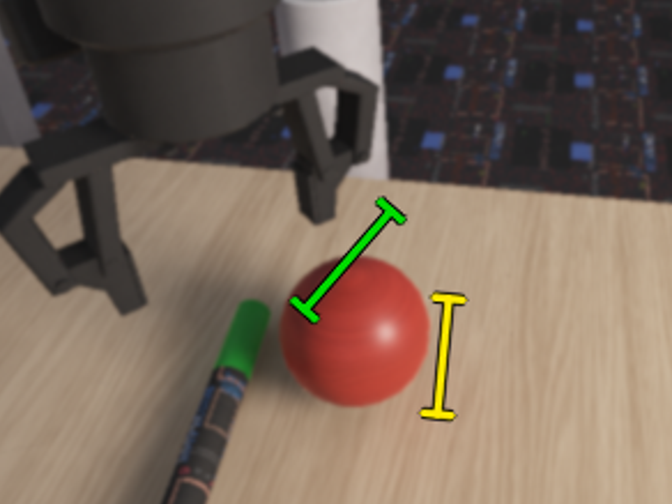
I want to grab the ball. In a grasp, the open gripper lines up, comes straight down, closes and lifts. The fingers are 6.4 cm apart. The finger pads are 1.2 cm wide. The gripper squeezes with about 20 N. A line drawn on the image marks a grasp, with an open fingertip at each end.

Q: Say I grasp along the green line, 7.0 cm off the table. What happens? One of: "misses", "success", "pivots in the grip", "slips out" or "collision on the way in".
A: misses
